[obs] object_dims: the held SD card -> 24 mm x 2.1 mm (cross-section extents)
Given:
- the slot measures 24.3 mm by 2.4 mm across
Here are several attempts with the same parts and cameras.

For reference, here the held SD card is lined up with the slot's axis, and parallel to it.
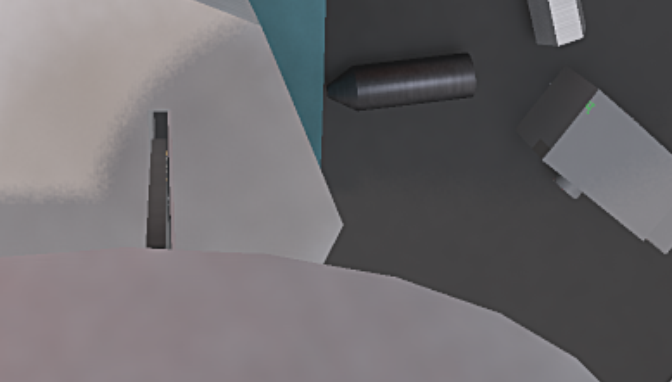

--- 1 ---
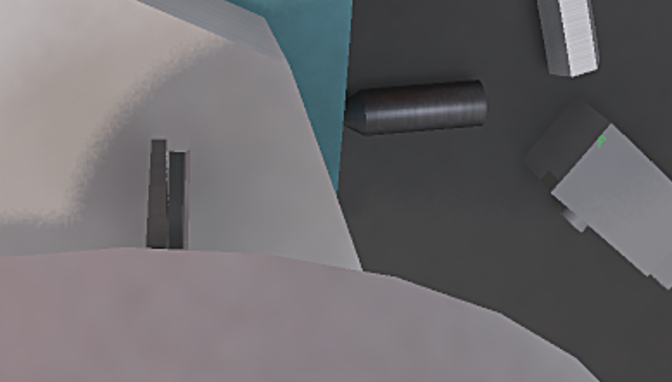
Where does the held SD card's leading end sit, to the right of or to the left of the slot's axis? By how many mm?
Left, 2 mm
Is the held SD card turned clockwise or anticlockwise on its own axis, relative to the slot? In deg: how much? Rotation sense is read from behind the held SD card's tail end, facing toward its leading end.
Anticlockwise, 2.3 deg
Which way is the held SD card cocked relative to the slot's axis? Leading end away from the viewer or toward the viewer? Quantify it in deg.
0.0 deg
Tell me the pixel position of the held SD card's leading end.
(161, 215)

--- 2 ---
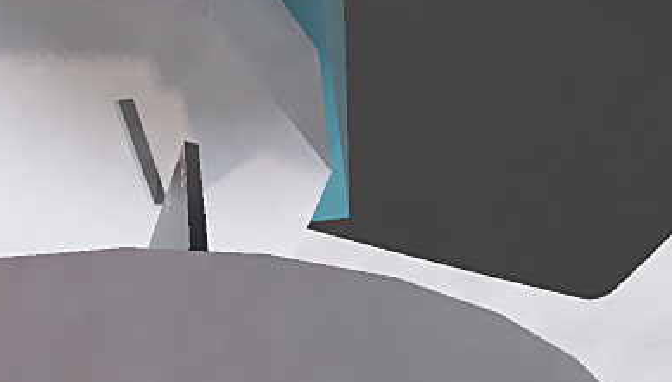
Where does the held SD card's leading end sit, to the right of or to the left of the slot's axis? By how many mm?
Right, 4 mm
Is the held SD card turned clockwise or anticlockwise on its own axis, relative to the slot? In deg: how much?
Clockwise, 29.3 deg
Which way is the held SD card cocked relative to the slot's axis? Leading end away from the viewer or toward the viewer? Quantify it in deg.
Away, 23.4 deg
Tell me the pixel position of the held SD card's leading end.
(166, 215)

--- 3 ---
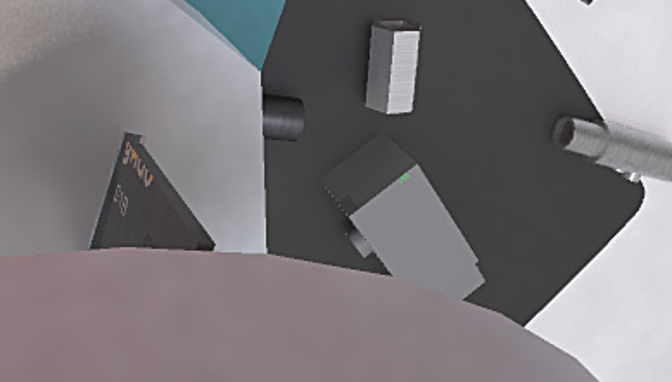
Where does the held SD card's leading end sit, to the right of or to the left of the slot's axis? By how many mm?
0 mm
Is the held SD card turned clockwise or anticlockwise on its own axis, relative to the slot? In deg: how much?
Anticlockwise, 1.5 deg
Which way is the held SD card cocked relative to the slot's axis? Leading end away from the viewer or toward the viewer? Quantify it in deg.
Away, 3.7 deg
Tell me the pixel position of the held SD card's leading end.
(114, 217)

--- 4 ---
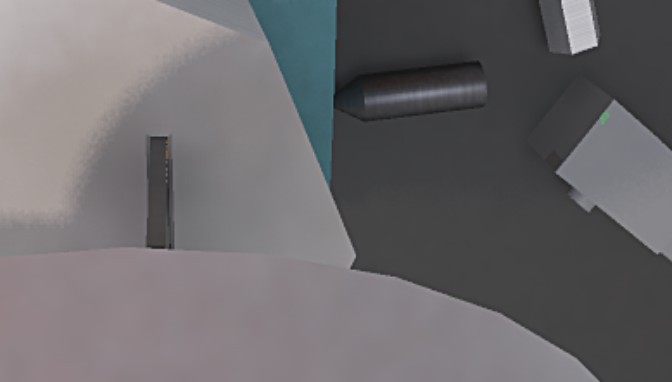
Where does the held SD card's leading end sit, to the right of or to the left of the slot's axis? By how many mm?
0 mm
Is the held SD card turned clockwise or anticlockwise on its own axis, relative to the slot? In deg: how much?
0.0 deg
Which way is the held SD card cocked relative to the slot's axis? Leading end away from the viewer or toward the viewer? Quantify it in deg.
0.0 deg
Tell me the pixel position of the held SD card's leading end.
(161, 215)

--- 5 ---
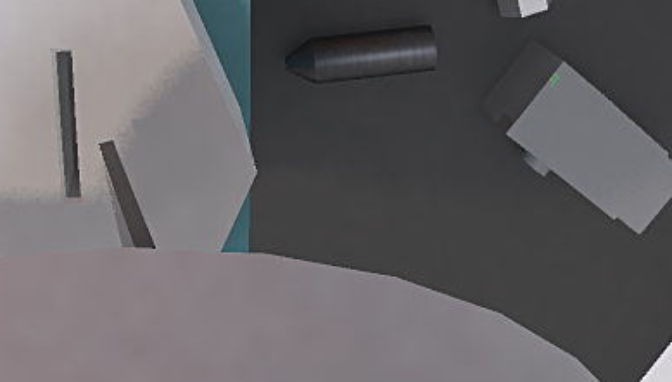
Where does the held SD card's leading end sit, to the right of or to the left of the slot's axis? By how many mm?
Right, 11 mm
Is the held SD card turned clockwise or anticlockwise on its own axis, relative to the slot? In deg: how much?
Anticlockwise, 8.8 deg
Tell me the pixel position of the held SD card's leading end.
(122, 215)

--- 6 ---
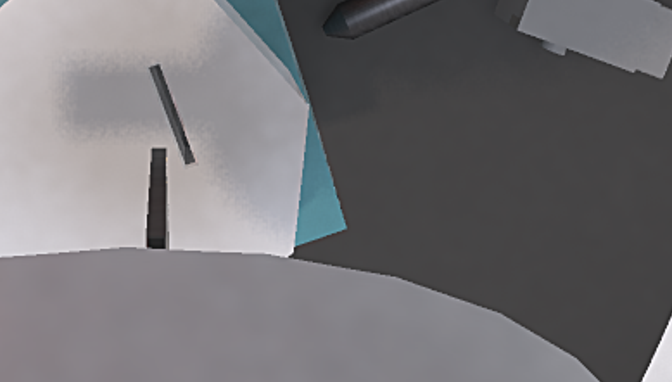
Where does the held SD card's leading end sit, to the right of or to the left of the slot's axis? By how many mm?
Left, 2 mm
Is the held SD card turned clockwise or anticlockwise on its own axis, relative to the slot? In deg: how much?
Clockwise, 18.3 deg
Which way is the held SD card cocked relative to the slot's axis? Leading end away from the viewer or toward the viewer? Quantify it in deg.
Away, 2.7 deg
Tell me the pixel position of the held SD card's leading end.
(161, 224)

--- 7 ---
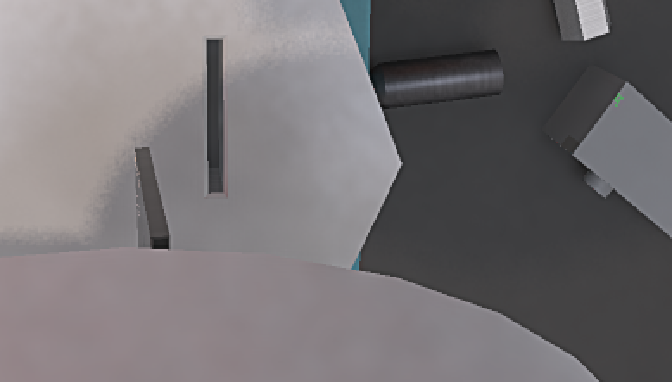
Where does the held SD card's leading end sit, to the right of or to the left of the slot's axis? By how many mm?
Left, 11 mm
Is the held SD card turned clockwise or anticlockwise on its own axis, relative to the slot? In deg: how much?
Anticlockwise, 0.3 deg
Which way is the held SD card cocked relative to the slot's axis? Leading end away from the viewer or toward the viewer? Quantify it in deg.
Toward, 0.4 deg
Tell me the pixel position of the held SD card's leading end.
(144, 224)
